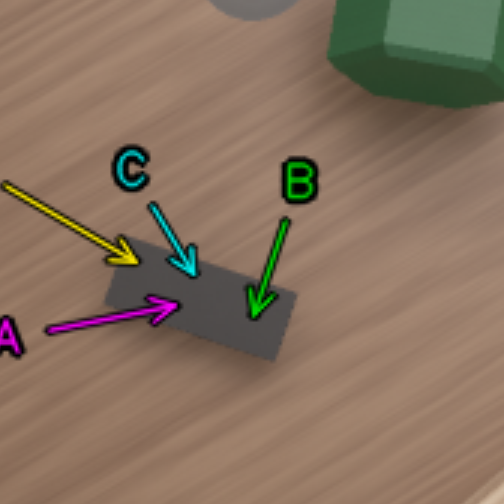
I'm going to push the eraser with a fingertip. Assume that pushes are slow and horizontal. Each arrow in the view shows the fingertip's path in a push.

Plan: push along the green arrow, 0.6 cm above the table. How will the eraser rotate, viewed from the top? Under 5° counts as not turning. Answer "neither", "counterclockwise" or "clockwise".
clockwise
